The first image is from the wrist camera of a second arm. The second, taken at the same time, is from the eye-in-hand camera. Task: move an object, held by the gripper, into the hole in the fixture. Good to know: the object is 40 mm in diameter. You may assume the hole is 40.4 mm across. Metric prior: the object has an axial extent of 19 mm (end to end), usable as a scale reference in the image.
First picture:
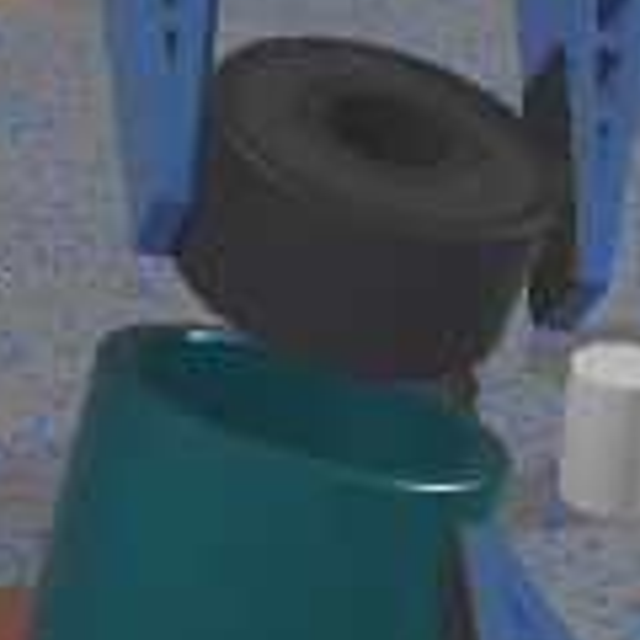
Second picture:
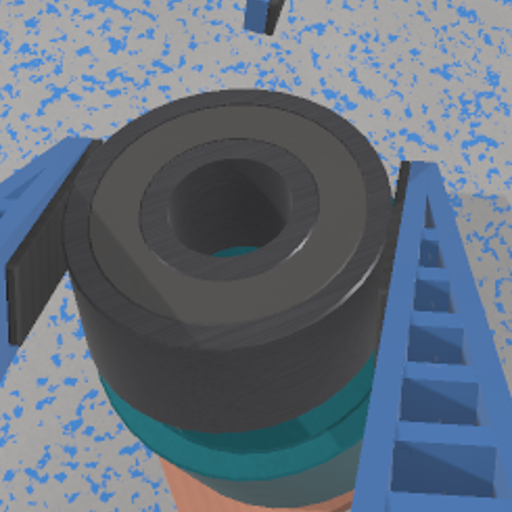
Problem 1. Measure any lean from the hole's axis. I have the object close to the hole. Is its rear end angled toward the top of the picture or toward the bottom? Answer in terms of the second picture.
Top
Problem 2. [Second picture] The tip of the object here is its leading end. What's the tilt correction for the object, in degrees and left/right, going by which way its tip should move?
3.2° right
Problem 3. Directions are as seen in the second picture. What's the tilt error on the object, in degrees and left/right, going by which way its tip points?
3.2° left
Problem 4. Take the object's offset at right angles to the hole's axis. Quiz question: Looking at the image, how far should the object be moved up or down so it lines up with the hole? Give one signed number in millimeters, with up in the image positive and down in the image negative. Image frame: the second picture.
+3 mm
